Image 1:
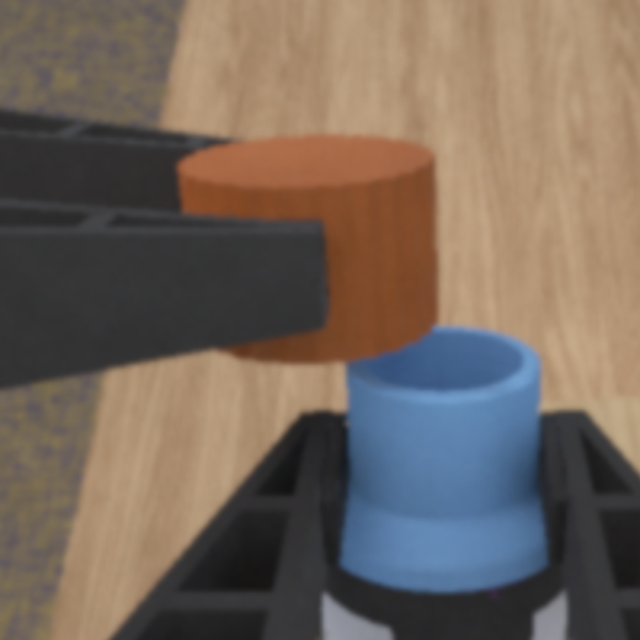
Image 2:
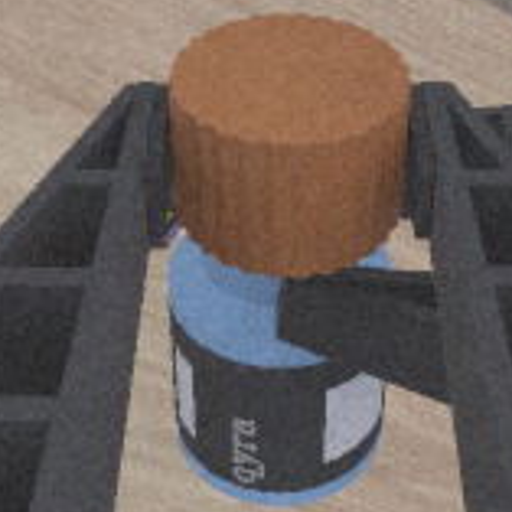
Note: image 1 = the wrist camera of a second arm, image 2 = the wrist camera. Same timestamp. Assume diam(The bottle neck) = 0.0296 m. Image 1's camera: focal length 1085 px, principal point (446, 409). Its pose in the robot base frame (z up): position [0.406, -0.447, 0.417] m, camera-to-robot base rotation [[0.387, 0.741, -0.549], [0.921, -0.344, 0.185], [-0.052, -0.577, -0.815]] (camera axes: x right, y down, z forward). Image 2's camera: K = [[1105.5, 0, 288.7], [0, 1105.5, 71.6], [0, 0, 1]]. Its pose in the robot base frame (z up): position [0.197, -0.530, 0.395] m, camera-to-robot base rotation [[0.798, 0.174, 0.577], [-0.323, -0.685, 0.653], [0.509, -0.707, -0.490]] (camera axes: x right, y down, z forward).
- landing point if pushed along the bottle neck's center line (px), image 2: (288, 232)
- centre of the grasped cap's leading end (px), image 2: (288, 200)
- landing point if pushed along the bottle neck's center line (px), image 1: (321, 361)
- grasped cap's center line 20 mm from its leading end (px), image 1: (310, 185)
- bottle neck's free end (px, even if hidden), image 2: (281, 164)
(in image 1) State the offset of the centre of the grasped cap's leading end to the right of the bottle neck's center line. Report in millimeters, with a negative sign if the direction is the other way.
-18.3
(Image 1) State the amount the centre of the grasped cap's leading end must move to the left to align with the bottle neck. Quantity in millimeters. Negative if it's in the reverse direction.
-18.3
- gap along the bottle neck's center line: 6.6 mm
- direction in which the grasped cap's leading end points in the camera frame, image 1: [0.02, 0.91, 0.42]
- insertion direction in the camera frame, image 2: [-0.01, 0.85, 0.53]
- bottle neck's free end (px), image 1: (443, 359)
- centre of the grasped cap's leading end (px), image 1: (319, 320)
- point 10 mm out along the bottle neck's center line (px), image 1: (443, 295)
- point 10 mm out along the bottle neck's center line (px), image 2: (281, 116)
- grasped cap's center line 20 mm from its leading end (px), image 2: (289, 94)
